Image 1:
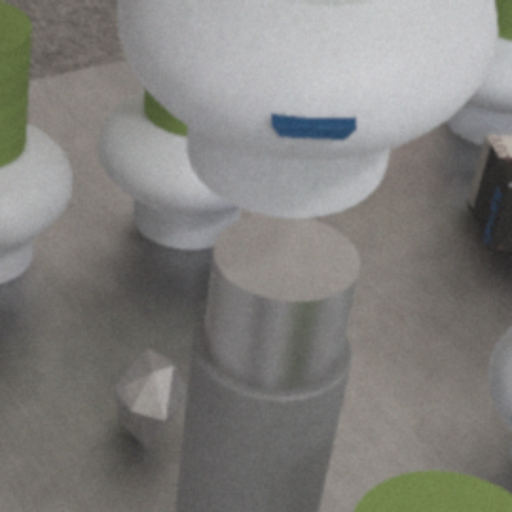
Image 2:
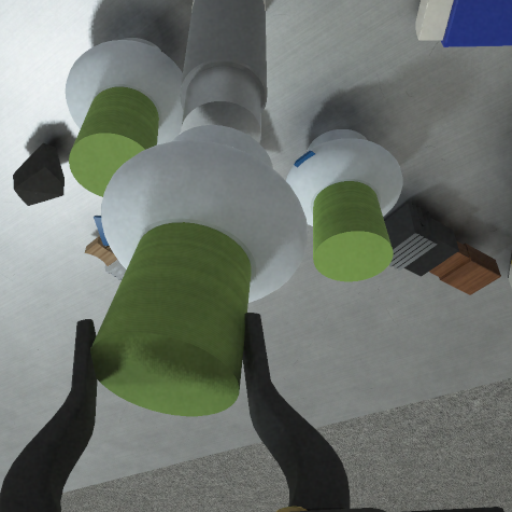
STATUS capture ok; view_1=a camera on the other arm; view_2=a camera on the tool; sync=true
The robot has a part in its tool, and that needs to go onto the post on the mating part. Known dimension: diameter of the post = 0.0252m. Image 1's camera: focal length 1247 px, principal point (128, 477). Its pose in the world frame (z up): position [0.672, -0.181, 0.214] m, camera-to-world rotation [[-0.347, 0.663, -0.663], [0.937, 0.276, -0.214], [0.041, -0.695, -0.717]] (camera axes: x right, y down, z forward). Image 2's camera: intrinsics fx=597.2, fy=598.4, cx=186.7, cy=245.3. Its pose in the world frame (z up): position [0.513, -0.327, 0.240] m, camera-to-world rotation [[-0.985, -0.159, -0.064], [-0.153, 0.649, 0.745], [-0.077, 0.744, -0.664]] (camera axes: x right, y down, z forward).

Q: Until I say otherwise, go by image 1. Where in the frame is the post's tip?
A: (286, 255)

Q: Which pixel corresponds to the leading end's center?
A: (286, 152)

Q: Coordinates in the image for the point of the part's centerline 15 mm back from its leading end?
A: (297, 71)

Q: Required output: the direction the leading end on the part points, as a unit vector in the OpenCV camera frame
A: [-0.01, 0.60, 0.80]

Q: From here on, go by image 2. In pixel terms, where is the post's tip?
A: (220, 135)

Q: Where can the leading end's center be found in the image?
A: (218, 170)

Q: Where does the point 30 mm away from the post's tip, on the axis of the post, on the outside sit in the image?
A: (216, 201)

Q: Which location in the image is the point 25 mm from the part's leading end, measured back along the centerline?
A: (201, 232)

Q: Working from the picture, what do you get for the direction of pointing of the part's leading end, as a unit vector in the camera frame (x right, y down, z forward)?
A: [0.21, -0.73, 0.65]

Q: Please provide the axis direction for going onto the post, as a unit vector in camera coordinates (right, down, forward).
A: [0.08, -0.74, 0.66]

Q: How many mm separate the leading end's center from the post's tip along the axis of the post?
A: 19.7 mm

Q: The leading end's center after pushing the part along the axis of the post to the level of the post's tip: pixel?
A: (221, 128)

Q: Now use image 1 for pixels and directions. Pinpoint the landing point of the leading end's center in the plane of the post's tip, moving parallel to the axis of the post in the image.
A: (271, 253)

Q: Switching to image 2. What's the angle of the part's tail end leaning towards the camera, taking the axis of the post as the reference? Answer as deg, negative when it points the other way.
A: 0

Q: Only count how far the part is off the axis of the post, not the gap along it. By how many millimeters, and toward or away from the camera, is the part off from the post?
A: 2.7 mm toward the camera.

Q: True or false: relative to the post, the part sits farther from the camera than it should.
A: False

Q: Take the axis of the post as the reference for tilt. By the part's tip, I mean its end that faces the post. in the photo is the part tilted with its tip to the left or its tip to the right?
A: right

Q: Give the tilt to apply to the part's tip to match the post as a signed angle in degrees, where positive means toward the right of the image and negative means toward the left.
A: -8°

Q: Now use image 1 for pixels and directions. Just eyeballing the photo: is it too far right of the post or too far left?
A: It's too far left.

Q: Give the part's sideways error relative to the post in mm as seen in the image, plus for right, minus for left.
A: -2.7 mm
